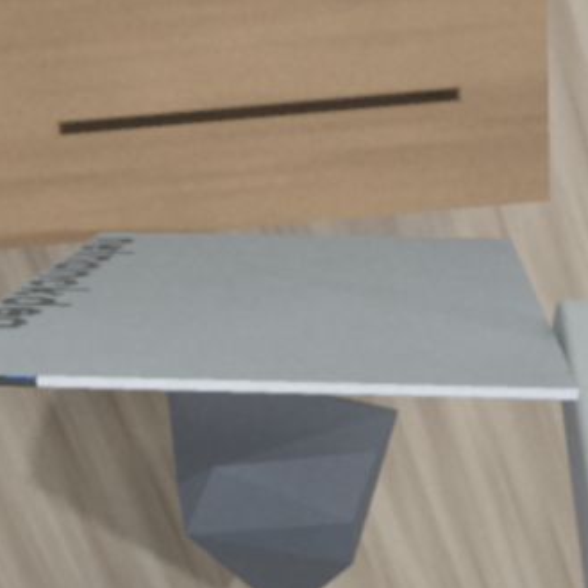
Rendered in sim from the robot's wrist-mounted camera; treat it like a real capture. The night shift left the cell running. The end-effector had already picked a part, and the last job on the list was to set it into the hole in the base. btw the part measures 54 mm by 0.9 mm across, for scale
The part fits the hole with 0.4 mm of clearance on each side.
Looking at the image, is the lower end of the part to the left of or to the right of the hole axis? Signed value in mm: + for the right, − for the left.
+5.0
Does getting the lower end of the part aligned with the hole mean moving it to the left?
yes
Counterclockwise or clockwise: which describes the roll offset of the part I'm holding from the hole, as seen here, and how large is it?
Clockwise, 4.3°.
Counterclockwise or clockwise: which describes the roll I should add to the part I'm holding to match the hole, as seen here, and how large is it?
Counterclockwise, 4.3°.
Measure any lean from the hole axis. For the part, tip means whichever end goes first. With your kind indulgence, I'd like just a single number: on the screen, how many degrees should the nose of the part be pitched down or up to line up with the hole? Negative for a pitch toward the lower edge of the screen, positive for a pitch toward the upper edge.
+5.4°
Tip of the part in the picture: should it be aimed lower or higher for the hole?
higher
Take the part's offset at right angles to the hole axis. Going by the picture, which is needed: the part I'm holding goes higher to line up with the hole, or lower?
higher
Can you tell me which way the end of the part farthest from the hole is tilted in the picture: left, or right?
Left
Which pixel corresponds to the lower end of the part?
(303,238)
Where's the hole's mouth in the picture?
(259,112)
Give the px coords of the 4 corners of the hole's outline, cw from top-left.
(63,123), (453,89), (453,101), (64,135)
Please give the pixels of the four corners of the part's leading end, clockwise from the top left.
(112,232), (500,238), (499,244), (112,239)
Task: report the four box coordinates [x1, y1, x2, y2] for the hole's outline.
[63, 89, 453, 135]
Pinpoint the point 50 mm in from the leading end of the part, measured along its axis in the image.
(269,305)
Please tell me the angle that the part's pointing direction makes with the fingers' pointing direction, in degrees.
42.3°
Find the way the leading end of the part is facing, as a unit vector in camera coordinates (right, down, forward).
[0.10, -0.23, 0.97]
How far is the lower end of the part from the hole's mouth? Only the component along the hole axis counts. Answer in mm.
Hard to tell from nearly end-on: roughly 0 to 16 mm. A side view would settle it.
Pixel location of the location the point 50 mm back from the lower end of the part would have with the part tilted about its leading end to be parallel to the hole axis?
(349,351)
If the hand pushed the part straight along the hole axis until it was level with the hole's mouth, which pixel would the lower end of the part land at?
(295,218)
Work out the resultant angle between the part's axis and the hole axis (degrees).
10.8°
